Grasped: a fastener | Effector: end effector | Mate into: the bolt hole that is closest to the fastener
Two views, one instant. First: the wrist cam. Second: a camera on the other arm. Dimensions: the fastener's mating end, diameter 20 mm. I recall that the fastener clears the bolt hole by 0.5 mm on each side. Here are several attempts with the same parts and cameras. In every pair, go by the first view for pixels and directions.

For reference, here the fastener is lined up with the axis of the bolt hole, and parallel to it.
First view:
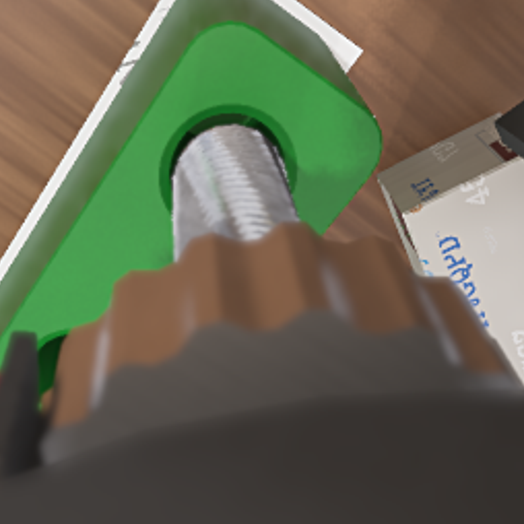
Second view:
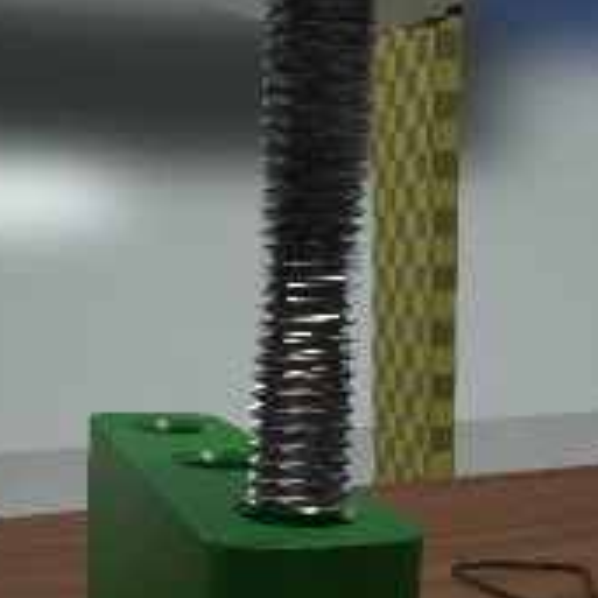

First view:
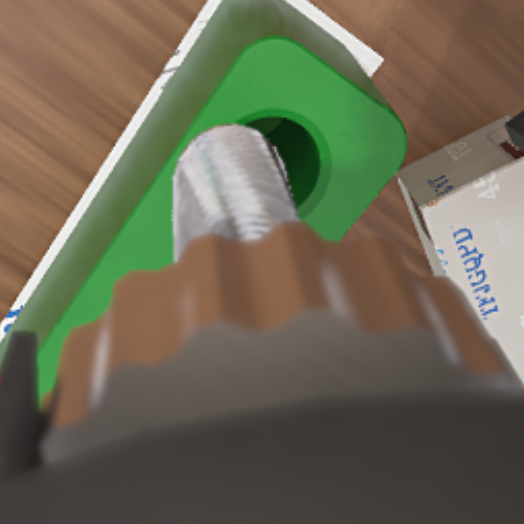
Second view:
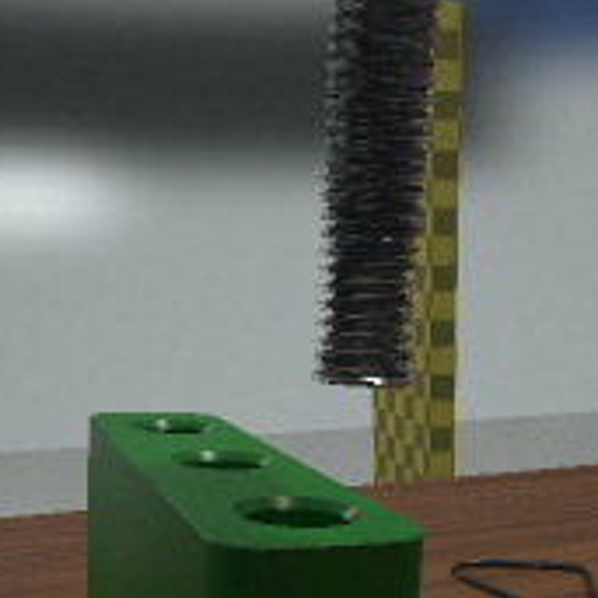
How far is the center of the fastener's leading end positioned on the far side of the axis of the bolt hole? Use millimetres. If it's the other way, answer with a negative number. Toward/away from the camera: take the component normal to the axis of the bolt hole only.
-8.9
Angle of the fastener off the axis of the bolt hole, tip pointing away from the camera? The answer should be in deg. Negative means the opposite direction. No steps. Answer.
0
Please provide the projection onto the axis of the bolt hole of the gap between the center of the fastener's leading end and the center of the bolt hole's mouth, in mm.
24.6 mm
